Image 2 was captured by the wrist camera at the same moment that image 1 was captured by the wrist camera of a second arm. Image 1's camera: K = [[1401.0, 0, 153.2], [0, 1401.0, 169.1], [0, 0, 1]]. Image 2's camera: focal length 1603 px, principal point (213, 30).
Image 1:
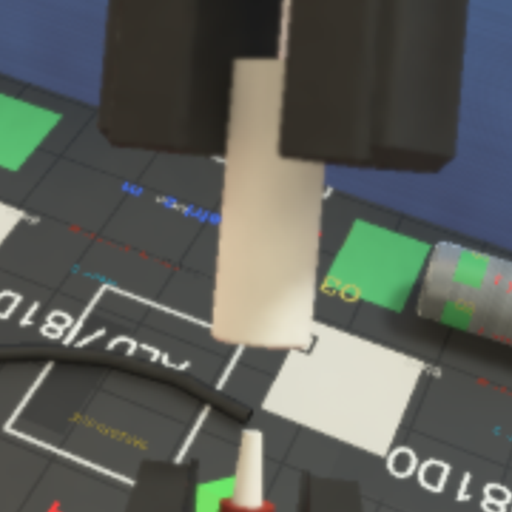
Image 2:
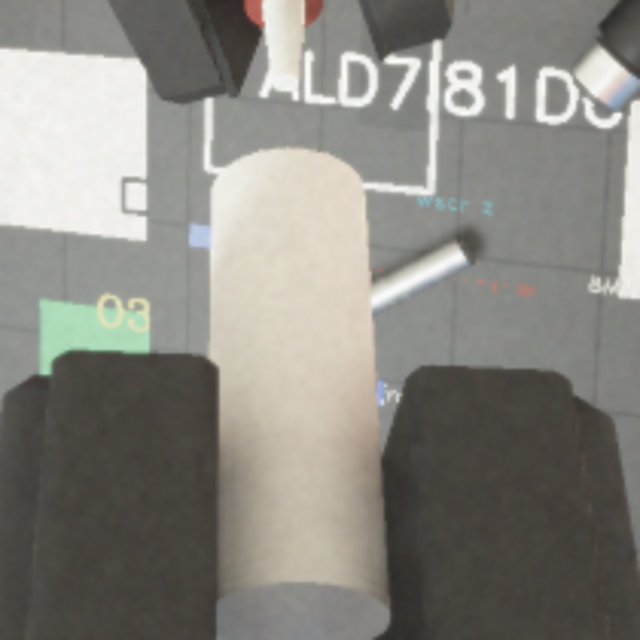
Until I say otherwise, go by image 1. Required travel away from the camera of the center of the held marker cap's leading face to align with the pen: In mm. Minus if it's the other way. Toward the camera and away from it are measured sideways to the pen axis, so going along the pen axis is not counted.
0.0
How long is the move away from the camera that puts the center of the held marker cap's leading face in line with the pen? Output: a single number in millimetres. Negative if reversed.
0.0
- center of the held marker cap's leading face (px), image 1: (260, 341)
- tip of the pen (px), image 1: (252, 432)
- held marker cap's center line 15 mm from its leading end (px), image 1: (272, 197)
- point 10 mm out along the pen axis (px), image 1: (260, 336)
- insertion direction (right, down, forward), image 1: [-0.08, 1.00, -0.01]
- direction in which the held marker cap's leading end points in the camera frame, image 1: [-0.08, 1.00, -0.01]
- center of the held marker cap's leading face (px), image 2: (288, 191)
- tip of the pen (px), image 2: (285, 82)
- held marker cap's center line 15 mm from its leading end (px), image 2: (292, 392)
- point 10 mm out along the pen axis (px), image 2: (288, 198)
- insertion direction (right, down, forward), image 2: [0.01, -0.75, 0.66]
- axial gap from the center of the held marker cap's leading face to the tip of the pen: 9.4 mm
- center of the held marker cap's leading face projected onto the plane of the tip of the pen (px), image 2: (285, 82)
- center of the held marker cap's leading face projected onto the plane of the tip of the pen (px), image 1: (252, 432)
